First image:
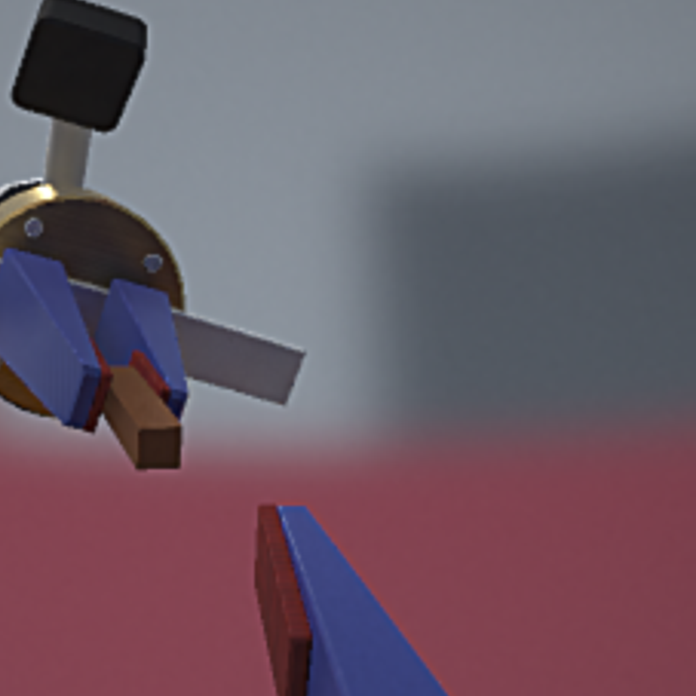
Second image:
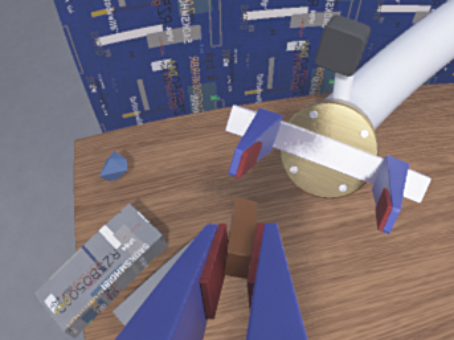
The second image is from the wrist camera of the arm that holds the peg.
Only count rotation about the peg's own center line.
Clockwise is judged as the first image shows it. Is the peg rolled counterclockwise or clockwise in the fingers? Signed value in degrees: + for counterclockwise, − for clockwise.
16
